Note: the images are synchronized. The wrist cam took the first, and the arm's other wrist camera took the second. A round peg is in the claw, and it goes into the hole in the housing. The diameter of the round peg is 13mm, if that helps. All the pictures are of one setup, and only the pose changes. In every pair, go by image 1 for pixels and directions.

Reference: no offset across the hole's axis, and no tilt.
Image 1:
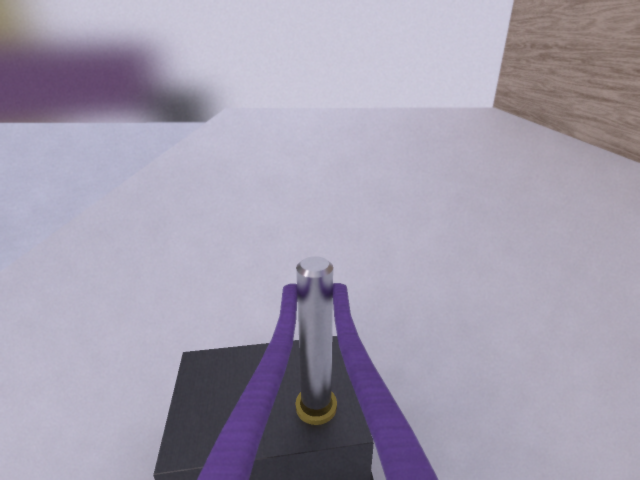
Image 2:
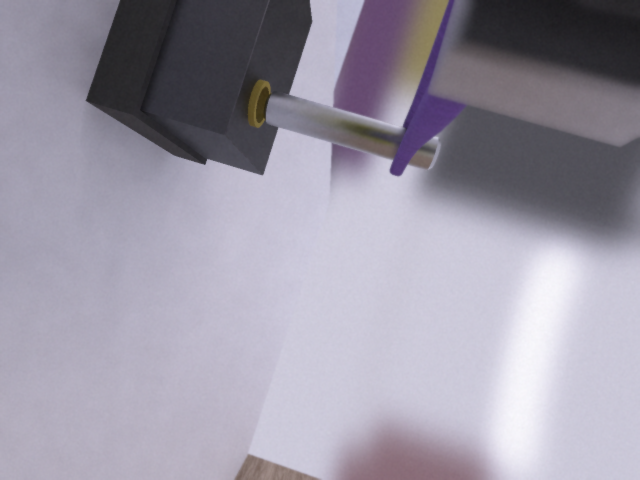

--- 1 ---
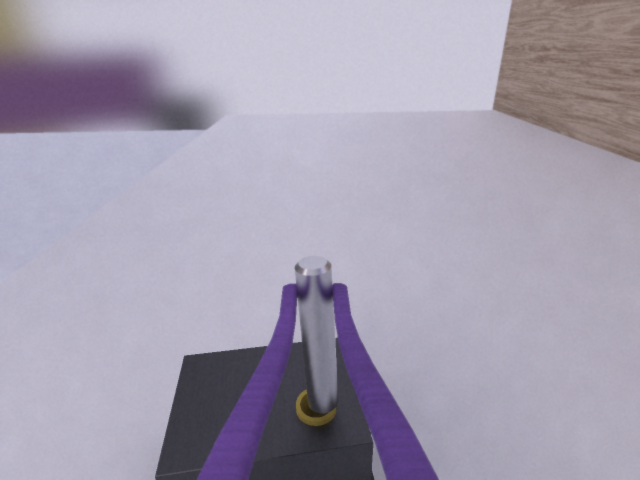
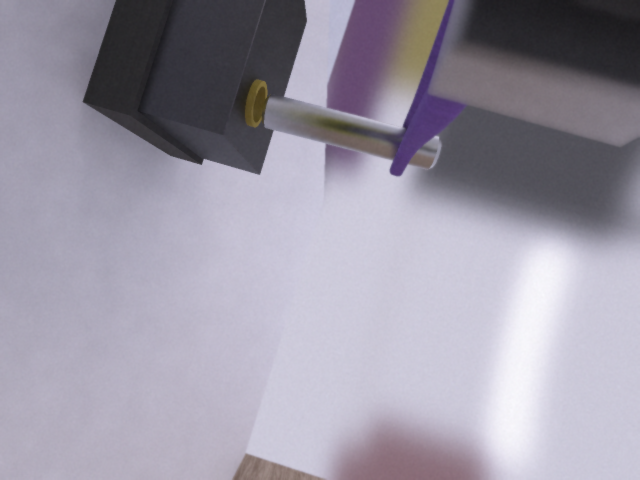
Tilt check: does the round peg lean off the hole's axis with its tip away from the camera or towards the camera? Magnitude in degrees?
2 deg towards
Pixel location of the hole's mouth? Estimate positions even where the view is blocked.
(316, 403)
